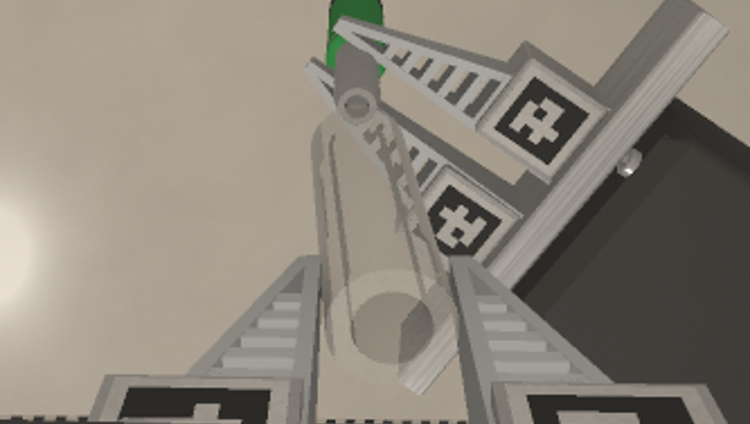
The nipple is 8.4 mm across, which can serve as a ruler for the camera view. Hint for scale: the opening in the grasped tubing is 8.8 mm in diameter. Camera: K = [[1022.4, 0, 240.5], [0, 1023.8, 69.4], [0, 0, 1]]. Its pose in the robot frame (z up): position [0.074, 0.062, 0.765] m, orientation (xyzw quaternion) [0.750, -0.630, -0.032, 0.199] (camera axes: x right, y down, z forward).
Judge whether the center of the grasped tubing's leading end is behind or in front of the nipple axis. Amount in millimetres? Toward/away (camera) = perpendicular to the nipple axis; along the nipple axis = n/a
0.0 mm

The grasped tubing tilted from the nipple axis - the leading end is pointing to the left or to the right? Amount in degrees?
4° left

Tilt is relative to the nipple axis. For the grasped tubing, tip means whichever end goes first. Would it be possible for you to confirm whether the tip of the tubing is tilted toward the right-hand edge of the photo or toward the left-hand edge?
It is tilted toward the left-hand edge.

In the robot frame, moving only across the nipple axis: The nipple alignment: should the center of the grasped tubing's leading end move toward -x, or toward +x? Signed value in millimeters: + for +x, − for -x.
0.0

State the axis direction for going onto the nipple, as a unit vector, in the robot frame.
[0.00, -0.31, -0.95]

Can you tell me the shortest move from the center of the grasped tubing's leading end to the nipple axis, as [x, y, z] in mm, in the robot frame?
[0.0, 0.0, 0.0]

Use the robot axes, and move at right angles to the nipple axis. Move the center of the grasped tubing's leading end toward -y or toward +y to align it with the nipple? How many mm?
0.0 mm

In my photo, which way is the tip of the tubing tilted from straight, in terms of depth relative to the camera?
Toward the camera

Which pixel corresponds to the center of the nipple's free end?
(357, 106)

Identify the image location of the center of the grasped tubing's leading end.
(357, 148)

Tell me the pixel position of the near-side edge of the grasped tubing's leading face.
(357, 104)

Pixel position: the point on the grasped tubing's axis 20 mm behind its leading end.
(369, 207)

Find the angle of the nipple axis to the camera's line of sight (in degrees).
18

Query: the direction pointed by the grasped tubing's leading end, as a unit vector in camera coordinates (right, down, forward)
[0.03, -0.32, 0.95]

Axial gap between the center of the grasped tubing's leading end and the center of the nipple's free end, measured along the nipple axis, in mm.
19.6 mm

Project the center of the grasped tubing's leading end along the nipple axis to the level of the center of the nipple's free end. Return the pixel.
(357, 106)

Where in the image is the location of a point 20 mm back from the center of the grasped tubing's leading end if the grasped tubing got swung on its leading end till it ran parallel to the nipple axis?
(358, 202)

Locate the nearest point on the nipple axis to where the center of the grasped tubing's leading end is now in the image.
(357, 148)

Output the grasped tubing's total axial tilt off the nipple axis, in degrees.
5
